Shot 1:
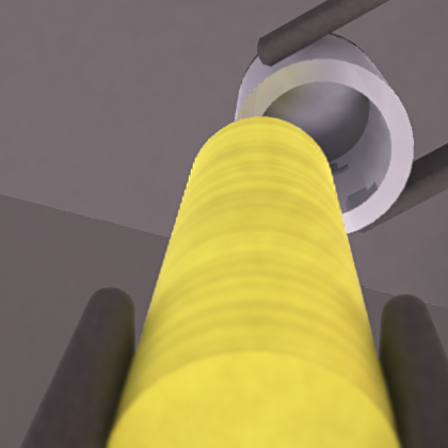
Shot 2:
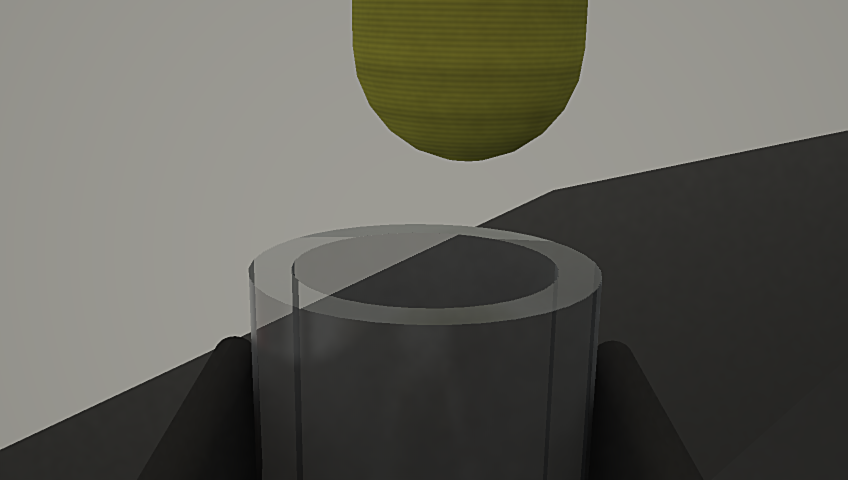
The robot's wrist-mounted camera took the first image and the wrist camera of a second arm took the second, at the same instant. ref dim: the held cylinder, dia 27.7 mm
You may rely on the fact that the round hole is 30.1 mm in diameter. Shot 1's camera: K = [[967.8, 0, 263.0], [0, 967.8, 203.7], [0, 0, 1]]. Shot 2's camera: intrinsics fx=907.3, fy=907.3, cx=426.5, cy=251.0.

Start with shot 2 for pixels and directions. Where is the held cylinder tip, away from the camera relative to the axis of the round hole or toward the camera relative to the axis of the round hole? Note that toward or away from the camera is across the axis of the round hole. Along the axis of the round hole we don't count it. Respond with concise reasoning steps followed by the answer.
Shot 2: leading end at (465, 157), round hole at (425, 265)
Shot 1: leading end at (261, 170), round hole at (322, 150)
Let g be the gap along the axis, d the offset away from shot 2's camera, and s the offset to the right in shot 2
s ≈ 4.5 mm
In shot 2 it looks 13.4 mm out along the axis: 0.96 g + 0.28 d - 0.01 s = 13.4
In shot 1 it looks -13.1 mm across the axis (right is positive): -0.97 d - 0.24 s = -13.1
Solving: g = 10.4 mm, d = 12.4 mm
Answer: Away

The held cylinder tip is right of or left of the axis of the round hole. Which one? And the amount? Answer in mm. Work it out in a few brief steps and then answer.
Leading end at (465, 157), round hole at (425, 265)
Gap along the axis ≈ 10.4 mm
Pushed straight in, it lands at (463, 238)
Its miss has a component of 37.1 px right
Scale that way ≈ 8.32 px/mm
Offset = 37.1 / 8.32 = 4.5 mm
Answer: Right, 4.5 mm
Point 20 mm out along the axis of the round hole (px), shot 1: (327, 174)
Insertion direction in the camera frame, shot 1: [0.00, -0.28, 0.96]
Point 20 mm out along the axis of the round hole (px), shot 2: (428, 87)
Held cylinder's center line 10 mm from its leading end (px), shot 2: (467, 75)
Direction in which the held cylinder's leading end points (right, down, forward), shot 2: [-0.02, 0.96, 0.27]
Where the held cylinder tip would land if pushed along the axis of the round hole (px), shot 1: (261, 158)

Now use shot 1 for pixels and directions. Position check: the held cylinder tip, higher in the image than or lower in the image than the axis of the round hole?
Lower

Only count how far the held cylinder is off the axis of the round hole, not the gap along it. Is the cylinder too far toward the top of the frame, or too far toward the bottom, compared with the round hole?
Too far toward the bottom
